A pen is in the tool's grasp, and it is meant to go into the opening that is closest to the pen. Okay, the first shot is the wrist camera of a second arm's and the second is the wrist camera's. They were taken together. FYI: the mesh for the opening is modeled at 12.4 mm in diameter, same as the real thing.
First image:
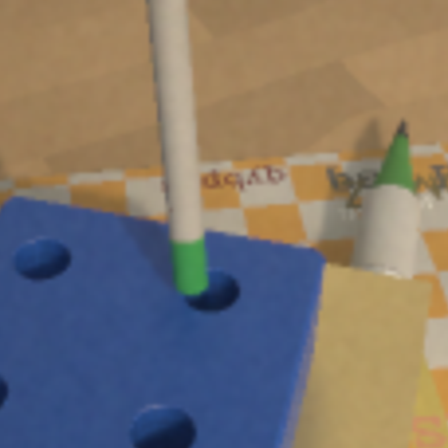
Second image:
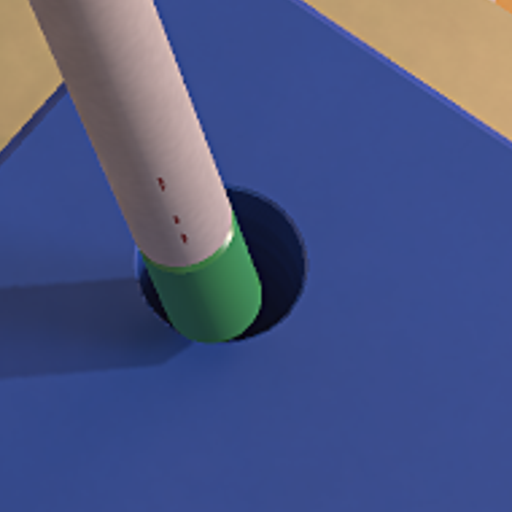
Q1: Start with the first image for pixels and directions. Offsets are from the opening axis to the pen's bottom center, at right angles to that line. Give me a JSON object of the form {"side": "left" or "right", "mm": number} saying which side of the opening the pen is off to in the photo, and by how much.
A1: {"side": "left", "mm": 4.0}
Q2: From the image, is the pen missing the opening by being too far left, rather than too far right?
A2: Yes
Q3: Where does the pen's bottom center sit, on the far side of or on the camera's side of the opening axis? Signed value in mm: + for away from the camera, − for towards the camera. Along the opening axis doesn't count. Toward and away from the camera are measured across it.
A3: -1.2
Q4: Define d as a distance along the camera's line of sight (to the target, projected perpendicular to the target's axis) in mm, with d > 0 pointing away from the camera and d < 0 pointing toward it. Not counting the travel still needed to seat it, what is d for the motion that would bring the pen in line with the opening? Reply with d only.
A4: 1.2
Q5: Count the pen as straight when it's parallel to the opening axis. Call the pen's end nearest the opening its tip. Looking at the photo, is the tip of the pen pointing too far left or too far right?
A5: It's pointing too far right.
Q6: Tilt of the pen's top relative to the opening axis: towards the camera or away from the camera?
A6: Away
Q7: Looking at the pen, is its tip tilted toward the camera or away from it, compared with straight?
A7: toward
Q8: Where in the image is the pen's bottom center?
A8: (191, 288)
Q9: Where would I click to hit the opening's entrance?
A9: (210, 289)
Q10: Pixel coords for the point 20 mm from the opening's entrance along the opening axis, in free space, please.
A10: (210, 220)
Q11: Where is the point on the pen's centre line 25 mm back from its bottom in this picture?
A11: (182, 182)
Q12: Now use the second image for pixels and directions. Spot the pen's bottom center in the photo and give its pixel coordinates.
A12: (216, 304)
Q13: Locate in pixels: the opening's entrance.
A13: (221, 262)
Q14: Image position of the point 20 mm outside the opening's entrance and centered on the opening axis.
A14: (236, 139)
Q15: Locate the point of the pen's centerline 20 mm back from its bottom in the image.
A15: (163, 177)
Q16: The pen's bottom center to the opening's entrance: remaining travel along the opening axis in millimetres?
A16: 1.8 mm
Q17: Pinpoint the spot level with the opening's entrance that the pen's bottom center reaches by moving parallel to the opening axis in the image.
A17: (215, 314)
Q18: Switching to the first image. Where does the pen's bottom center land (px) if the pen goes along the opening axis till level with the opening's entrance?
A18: (191, 294)
